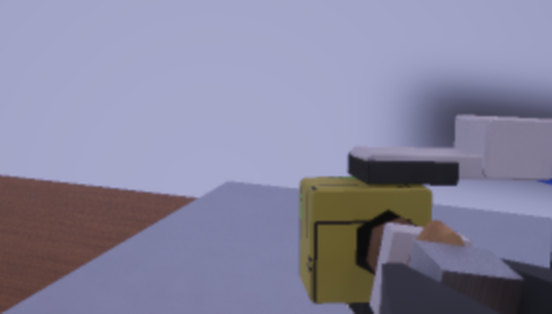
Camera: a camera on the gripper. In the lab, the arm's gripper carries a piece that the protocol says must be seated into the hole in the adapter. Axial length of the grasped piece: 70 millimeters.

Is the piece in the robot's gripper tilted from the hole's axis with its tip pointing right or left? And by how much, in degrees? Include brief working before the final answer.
Tip at (395, 246)
20 mm back along its center line: (411, 265)
If it were straight, that would be at (413, 264)
The difference has a component of 2.1 px left
At about 3.63 px/mm, that's 2.1 / 3.63 = 0.6 mm
Its back end leans asin(0.6 / 20) = 2° that way, so its tip points right
Final answer: 2 deg right
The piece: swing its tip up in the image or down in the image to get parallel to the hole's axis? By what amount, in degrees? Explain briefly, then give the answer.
Tip at (395, 246)
20 mm back along its center line: (411, 265)
If it were straight, that would be at (413, 264)
The difference has a component of 1.3 px down in the image
At about 3.71 px/mm, that's 1.3 / 3.71 = 0.4 mm
Its back end leans asin(0.4 / 20) = 1° that way, so its tip points up in the image
Final answer: 1 deg down
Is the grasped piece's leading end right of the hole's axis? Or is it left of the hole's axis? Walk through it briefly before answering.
Tip at (395, 246), hole at (387, 245)
Gap along the axis ≈ 0.8 mm
Pushed straight in, it lands at (394, 245)
Its miss has a component of 7.1 px right
Scale that way ≈ 3.32 px/mm
Offset = 7.1 / 3.32 = 2.1 mm
Final answer: right
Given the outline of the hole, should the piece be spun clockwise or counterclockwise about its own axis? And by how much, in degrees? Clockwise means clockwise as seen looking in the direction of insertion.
9 deg counterclockwise
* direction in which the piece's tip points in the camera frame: [0.03, -0.19, 0.98]
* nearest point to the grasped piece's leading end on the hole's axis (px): (387, 246)
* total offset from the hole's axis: 2.2 mm
